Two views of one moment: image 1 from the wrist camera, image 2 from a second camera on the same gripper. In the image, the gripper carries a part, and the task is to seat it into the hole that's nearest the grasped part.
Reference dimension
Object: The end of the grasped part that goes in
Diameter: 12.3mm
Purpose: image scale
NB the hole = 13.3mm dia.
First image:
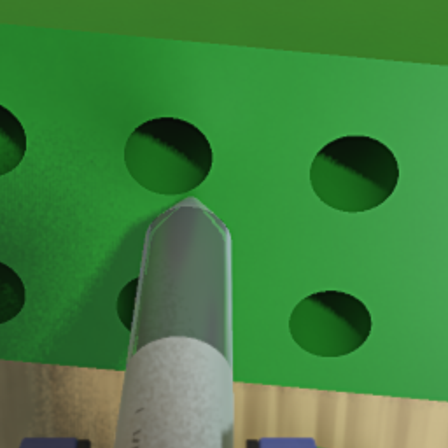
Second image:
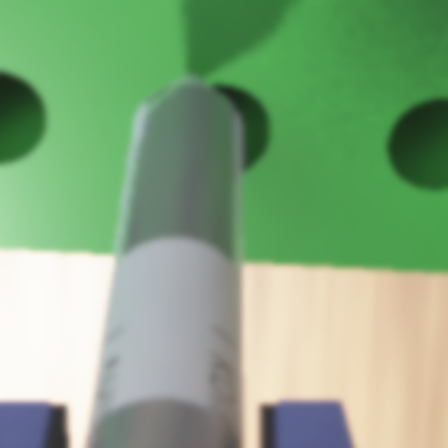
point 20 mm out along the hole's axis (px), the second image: x=223, y=217
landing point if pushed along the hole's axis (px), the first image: x=191, y=199
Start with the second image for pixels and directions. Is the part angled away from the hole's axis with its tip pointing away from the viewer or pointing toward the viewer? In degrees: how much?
2.4° toward
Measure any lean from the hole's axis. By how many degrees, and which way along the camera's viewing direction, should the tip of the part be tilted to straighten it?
2.4° away from the camera
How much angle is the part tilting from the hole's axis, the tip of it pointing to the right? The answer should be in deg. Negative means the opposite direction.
2.2
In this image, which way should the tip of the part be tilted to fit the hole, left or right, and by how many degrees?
Left, 2.2 degrees
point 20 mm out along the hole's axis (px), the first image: x=154, y=231
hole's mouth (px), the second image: x=218, y=131
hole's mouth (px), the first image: x=168, y=156
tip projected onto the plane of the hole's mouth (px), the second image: x=191, y=79
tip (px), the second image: x=191, y=85
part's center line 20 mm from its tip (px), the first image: x=185, y=281
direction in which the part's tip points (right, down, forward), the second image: [0.00, -0.37, 0.93]
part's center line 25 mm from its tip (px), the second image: x=182, y=201
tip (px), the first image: x=190, y=205
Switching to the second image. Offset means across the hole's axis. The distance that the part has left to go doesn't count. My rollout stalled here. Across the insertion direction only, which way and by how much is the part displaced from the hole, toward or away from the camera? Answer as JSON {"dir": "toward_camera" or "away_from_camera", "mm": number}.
{"dir": "toward_camera", "mm": 7.3}
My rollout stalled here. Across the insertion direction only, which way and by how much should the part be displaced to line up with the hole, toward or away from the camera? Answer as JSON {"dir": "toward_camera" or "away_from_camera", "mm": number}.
{"dir": "away_from_camera", "mm": 7.3}
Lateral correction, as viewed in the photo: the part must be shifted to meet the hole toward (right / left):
Right
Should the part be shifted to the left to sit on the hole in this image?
No
